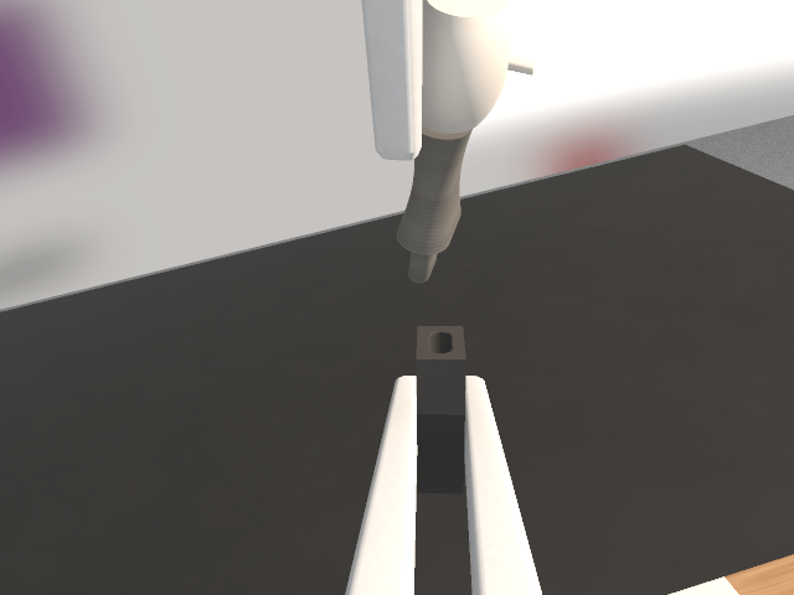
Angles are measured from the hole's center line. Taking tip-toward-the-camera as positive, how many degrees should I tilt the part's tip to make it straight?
21 degrees
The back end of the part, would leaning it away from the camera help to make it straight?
Yes
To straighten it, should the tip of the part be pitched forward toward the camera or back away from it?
The tip should be pitched forward toward the camera.
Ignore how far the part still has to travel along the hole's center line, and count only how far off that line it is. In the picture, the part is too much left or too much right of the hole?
Too much left
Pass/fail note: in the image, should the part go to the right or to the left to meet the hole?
To the right
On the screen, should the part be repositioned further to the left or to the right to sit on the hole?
It should be repositioned further to the right.
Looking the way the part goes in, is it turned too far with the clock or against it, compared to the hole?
With it
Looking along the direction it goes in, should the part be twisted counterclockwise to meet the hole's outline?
Yes.
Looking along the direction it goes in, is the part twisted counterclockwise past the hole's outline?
No.
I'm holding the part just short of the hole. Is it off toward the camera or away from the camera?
It's off toward the camera.
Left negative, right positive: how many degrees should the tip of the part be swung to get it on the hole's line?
8°
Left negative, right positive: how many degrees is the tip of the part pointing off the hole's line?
-8°
